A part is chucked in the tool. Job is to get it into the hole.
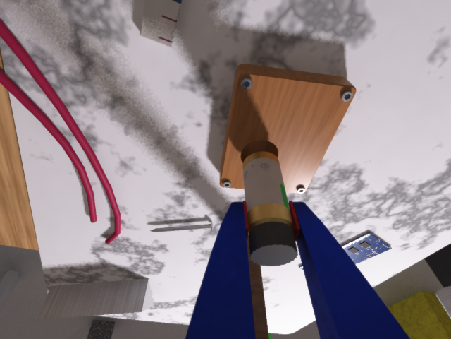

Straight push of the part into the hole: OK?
Not yet. Tilt the part's rear end 2 degrees right and 3 degrees toward the camera, pivoting on its leading end. Then guide it straight in.
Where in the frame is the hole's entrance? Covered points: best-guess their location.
(259, 155)
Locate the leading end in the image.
(260, 163)
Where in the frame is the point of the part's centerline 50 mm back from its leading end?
(270, 229)
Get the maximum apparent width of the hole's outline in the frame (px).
38 px
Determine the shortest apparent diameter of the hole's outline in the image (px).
29 px
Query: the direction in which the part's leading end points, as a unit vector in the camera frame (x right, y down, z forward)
[0.00, -0.71, 0.71]
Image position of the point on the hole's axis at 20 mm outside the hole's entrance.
(263, 175)
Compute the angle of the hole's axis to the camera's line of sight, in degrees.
39 degrees
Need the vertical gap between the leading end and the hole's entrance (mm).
8 mm
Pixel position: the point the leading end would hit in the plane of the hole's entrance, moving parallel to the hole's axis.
(259, 155)
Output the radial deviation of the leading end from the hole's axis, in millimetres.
0 mm
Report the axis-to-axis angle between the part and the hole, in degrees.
4 degrees
